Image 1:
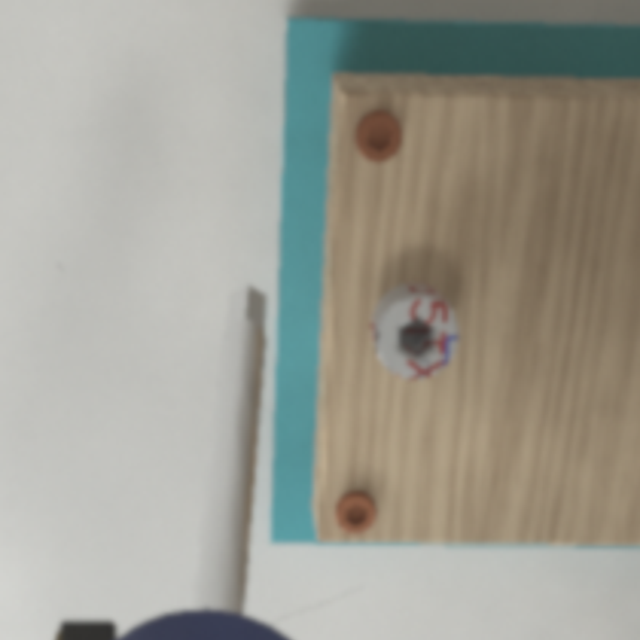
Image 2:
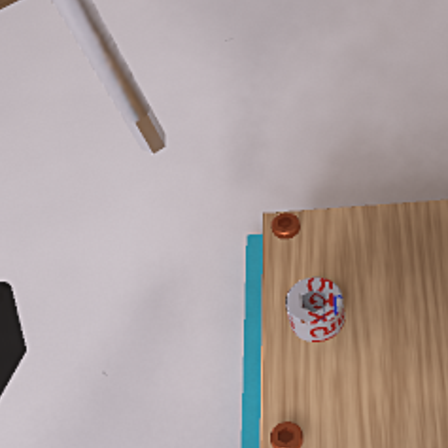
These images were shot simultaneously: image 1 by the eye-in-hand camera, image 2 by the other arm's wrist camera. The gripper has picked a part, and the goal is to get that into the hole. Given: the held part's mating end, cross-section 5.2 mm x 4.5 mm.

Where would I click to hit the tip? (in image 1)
(248, 303)
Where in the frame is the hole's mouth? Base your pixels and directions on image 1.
(417, 338)
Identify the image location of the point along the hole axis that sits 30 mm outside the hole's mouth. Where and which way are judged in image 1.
(442, 404)
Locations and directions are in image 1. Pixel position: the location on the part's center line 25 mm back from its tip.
(238, 402)
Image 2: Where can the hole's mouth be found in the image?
(313, 299)
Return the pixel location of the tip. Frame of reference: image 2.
(154, 143)
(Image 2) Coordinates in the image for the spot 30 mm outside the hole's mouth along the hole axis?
(295, 203)
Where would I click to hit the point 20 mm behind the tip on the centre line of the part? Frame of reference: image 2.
(113, 71)
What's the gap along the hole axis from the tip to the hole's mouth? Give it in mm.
34 mm
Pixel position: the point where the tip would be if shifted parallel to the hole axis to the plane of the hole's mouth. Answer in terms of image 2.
(195, 257)
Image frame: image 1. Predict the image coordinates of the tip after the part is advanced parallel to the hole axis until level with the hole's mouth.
(241, 238)
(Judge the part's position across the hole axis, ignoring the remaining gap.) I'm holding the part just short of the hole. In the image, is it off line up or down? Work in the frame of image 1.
up
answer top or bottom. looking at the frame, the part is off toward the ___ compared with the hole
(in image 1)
top
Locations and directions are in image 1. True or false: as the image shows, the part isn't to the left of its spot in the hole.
False
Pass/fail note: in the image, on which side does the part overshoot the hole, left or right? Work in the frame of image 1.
Left
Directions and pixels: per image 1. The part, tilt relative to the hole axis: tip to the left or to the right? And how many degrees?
4° right
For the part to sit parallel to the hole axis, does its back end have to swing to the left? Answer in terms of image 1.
No
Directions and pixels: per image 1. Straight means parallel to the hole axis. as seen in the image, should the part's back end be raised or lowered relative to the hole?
it should be raised.
